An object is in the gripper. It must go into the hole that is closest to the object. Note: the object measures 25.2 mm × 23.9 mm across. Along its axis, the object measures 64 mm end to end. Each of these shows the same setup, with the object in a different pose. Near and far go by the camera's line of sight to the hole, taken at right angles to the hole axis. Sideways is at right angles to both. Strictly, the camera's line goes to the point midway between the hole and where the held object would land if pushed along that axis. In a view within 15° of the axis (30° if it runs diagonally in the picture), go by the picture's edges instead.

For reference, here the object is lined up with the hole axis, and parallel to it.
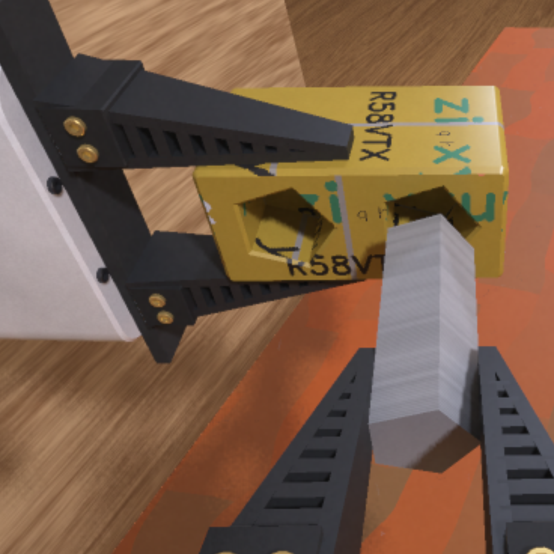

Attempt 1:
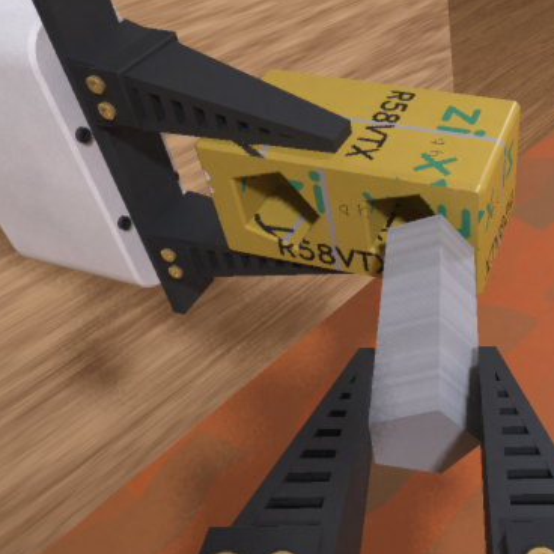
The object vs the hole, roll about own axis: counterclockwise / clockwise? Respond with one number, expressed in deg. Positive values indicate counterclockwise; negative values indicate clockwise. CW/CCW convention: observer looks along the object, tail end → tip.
0
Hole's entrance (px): (405, 233)
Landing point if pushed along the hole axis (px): (432, 238)

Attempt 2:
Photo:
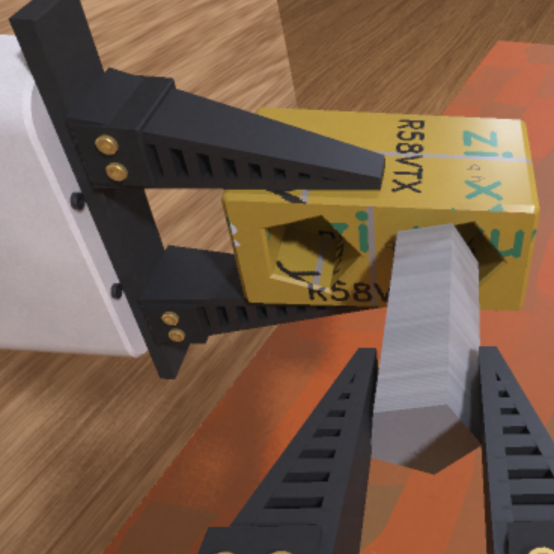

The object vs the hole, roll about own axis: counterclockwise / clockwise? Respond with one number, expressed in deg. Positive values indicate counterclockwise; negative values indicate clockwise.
-4
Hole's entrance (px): (454, 260)
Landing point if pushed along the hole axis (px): (432, 251)

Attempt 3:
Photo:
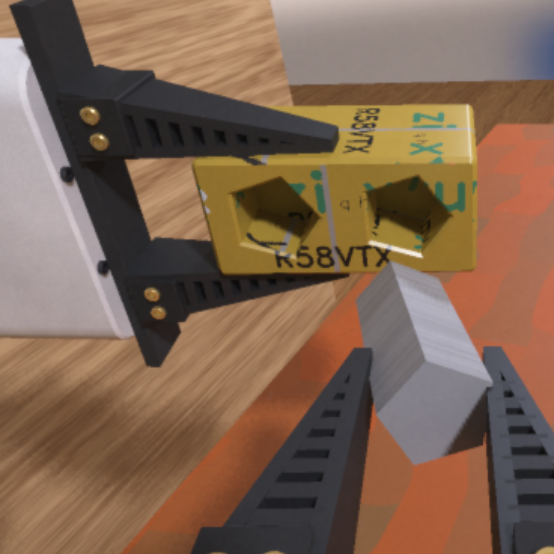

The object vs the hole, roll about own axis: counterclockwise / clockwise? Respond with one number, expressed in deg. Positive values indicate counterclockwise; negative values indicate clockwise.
+27
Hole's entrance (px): (405, 218)
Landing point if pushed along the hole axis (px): (405, 251)

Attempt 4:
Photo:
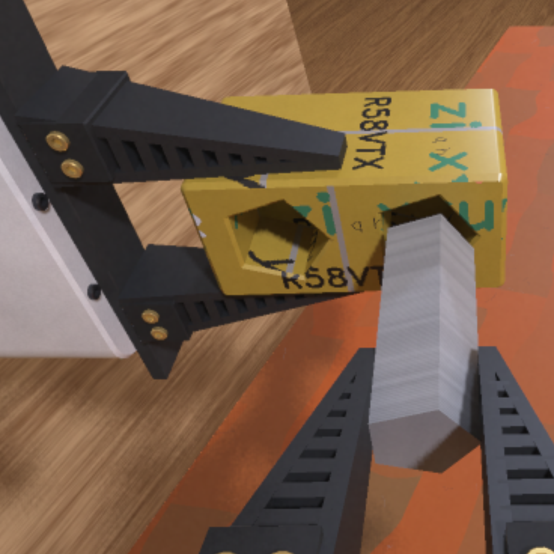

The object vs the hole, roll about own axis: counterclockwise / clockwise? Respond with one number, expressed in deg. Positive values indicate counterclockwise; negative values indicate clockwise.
-1
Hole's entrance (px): (425, 238)
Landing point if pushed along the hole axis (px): (427, 244)

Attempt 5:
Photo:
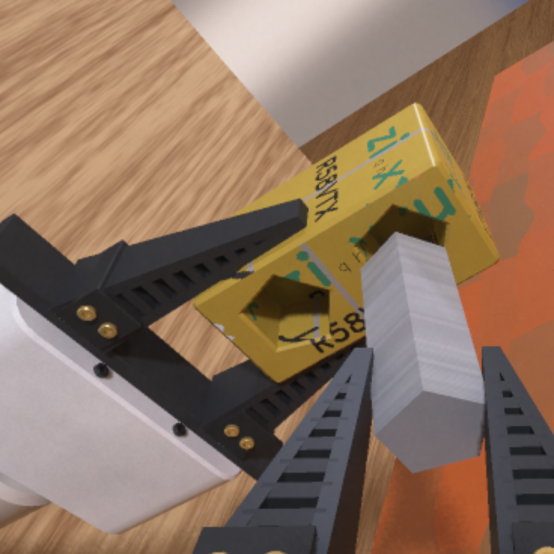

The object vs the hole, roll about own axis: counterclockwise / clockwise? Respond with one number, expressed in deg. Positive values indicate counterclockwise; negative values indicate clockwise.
0
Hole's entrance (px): (405, 249)
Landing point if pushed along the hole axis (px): (402, 251)

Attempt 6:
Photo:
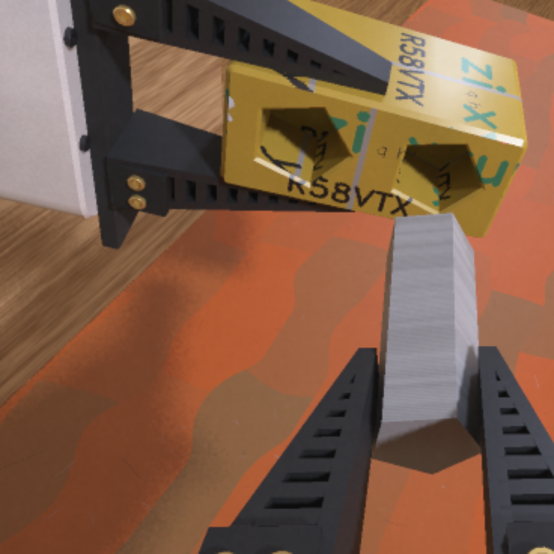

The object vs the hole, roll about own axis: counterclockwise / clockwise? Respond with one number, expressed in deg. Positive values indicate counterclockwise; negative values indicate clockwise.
+4
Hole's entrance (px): (437, 178)
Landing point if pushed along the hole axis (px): (429, 178)

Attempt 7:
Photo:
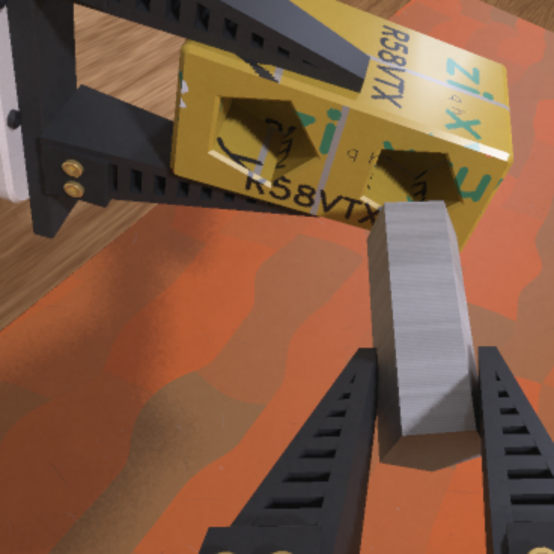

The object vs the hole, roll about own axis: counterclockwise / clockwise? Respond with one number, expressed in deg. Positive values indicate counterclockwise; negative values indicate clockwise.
-1
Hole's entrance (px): (412, 188)
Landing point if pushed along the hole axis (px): (414, 196)
